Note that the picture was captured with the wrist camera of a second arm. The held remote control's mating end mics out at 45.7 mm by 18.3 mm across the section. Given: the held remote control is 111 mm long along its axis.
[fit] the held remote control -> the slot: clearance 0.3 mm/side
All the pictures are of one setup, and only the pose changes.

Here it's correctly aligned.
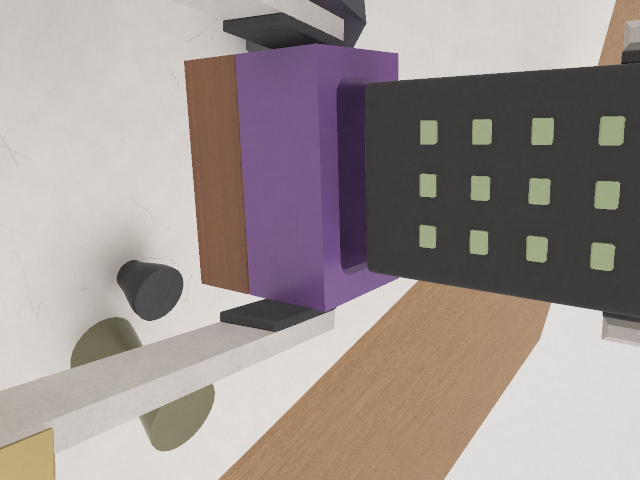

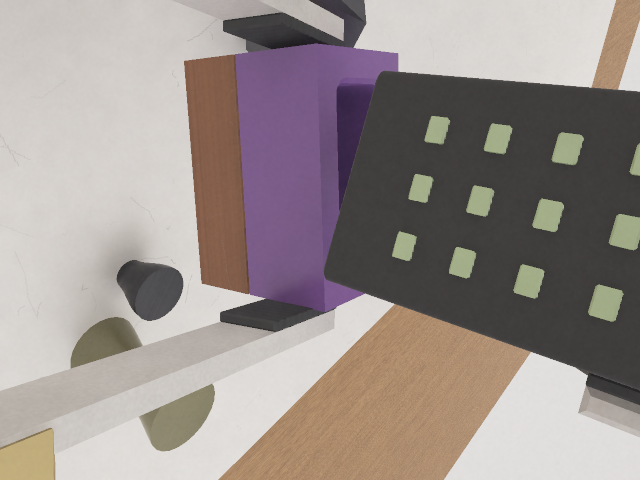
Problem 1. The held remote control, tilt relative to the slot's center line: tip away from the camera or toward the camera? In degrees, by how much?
toward, 1 degree
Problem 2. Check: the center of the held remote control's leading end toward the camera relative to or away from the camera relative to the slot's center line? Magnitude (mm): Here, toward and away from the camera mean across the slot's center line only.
toward, 16 mm
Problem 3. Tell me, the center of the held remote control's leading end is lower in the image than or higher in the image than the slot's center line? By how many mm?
lower, 1 mm
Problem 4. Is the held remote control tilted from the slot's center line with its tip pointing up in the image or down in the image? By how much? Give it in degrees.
up, 8 degrees
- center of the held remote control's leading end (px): [370, 182]
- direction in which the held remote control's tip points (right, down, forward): [-0.78, -0.24, 0.57]
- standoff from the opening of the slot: 13 mm

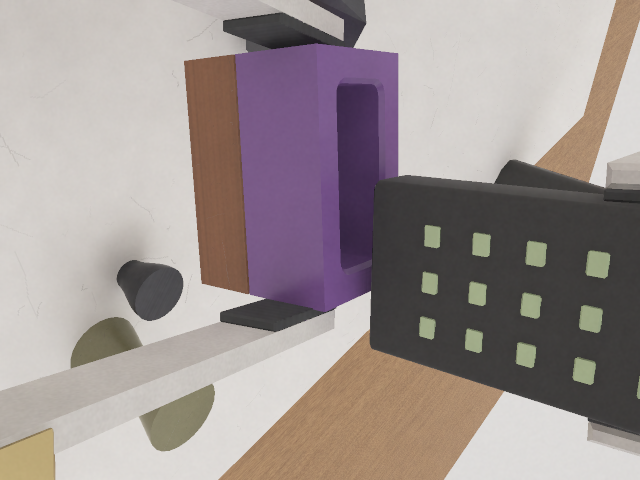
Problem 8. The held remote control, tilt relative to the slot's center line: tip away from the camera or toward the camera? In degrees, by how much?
toward, 1 degree
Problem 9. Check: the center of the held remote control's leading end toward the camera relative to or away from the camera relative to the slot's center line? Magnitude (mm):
away, 11 mm
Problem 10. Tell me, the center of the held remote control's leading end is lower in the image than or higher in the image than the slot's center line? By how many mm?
lower, 21 mm
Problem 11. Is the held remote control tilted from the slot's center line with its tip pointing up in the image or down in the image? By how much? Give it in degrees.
up, 3 degrees
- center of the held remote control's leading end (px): [389, 261]
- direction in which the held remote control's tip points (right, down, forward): [-0.79, -0.15, 0.60]
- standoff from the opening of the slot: 4 mm

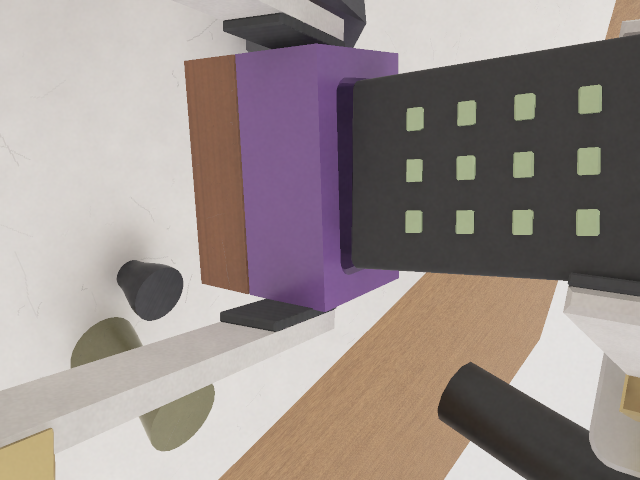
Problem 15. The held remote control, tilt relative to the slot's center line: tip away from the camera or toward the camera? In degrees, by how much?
toward, 2 degrees
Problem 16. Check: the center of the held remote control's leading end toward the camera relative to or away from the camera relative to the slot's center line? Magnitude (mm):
0 mm
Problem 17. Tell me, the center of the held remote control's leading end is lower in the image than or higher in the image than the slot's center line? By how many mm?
0 mm
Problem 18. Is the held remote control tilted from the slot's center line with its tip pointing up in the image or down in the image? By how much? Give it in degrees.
down, 5 degrees
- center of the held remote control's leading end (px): [370, 176]
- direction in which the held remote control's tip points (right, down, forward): [-0.81, -0.02, 0.59]
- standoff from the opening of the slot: 2 mm

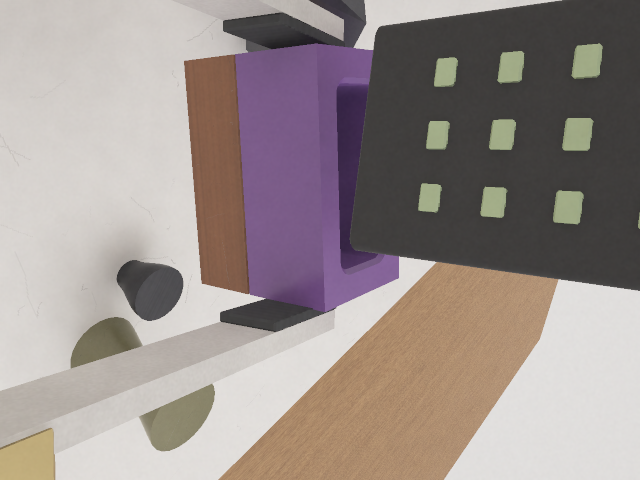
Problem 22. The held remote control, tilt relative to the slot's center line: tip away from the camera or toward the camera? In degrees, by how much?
0 degrees
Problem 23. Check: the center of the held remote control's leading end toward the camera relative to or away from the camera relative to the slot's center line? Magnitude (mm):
toward, 18 mm
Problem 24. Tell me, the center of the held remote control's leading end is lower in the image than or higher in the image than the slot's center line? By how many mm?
higher, 7 mm
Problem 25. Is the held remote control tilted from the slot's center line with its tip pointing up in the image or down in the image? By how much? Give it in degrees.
0 degrees
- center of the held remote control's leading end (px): [384, 144]
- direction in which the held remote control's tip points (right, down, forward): [-0.78, -0.11, 0.61]
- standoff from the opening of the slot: 17 mm

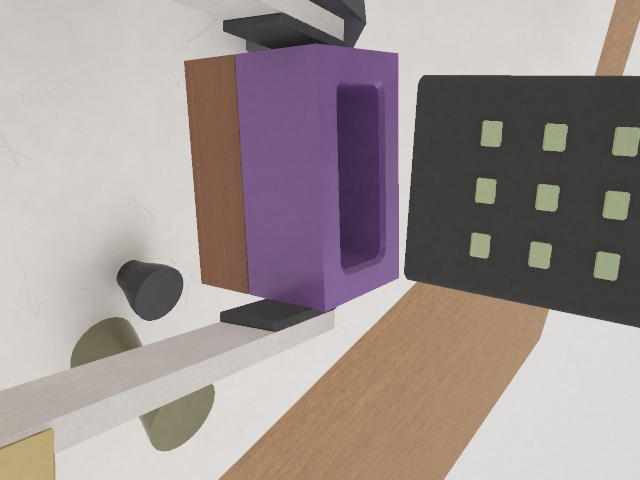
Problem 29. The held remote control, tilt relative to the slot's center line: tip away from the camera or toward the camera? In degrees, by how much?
toward, 6 degrees
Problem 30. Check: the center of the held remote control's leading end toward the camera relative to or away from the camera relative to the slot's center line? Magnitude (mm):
toward, 3 mm
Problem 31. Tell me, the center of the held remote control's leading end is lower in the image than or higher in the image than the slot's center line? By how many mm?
0 mm
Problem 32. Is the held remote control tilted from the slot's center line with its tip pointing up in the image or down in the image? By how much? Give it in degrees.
up, 3 degrees
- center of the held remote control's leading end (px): [425, 178]
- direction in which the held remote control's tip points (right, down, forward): [-0.84, -0.15, 0.52]
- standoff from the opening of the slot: 19 mm

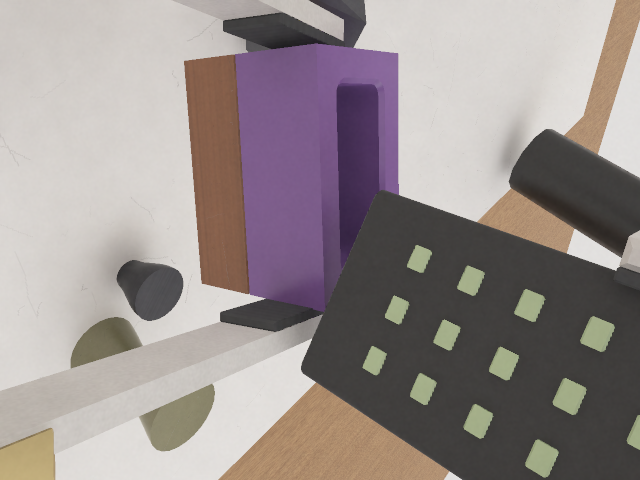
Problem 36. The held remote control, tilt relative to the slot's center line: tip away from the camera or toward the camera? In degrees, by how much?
away, 2 degrees
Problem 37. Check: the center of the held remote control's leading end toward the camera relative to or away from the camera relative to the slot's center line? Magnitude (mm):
toward, 9 mm
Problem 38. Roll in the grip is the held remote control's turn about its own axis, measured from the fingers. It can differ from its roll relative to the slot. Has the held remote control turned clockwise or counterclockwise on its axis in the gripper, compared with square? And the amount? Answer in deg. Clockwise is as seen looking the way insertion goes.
clockwise, 24 degrees
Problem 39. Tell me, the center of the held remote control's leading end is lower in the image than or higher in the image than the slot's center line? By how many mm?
lower, 27 mm
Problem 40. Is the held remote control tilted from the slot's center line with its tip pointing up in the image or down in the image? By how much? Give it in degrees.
up, 13 degrees
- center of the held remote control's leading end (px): [357, 286]
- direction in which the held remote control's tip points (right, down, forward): [-0.72, -0.33, 0.61]
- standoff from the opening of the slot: 8 mm
